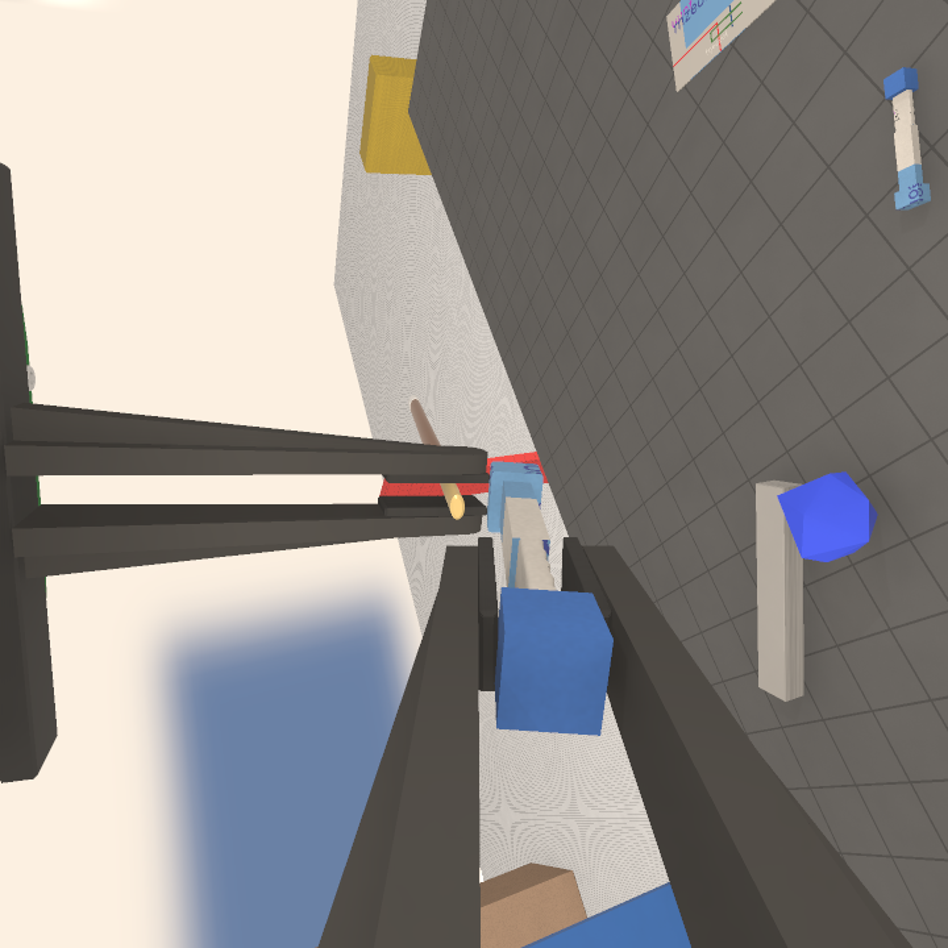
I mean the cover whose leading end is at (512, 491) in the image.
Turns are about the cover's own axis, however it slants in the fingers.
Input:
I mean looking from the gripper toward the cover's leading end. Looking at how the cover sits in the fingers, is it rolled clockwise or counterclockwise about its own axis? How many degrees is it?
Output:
4° clockwise
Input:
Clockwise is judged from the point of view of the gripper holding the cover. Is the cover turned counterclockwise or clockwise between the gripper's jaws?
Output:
Clockwise
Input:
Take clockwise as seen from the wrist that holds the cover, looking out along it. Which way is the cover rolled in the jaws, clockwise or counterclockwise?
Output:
Clockwise
